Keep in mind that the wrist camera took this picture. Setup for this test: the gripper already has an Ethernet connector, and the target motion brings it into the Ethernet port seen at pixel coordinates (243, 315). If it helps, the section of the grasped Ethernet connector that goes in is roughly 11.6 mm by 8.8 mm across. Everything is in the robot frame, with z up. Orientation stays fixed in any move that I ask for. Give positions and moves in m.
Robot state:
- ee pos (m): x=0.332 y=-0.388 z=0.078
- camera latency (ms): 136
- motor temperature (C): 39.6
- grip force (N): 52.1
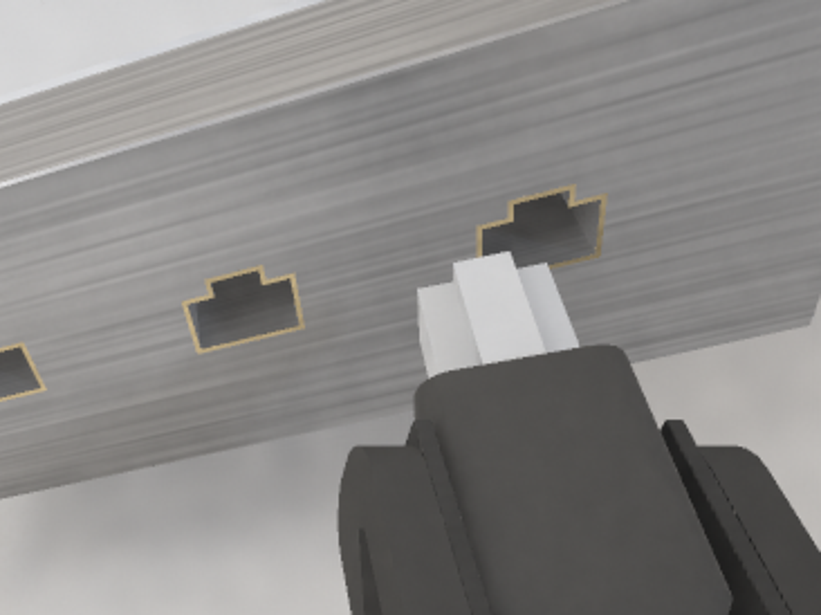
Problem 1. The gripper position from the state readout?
x=0.332 y=-0.388 z=0.078
